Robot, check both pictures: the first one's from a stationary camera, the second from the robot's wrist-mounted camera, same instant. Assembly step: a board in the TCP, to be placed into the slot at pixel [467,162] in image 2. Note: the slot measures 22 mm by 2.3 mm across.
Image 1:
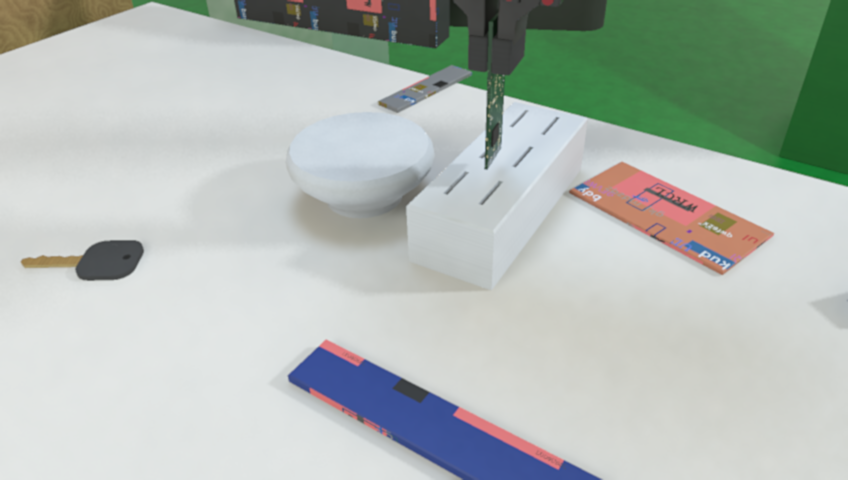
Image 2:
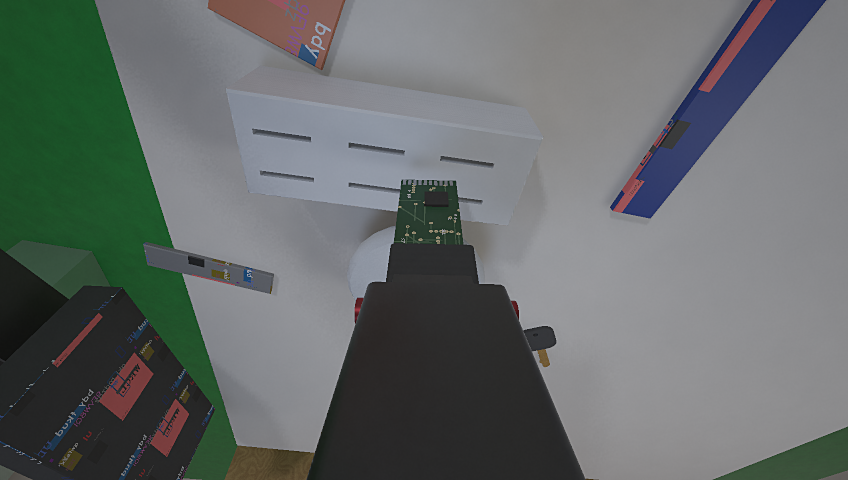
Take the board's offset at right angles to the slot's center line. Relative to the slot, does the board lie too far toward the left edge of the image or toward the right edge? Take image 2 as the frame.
It lies too far toward the left edge.
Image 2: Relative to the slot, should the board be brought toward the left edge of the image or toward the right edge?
It should be brought toward the right edge.
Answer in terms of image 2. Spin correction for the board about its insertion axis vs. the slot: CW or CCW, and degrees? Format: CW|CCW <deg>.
CW 7
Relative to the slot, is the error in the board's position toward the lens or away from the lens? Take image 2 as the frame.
Away from the lens
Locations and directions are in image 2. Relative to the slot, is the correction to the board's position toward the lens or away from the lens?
Toward the lens
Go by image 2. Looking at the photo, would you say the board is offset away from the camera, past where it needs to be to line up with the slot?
Yes
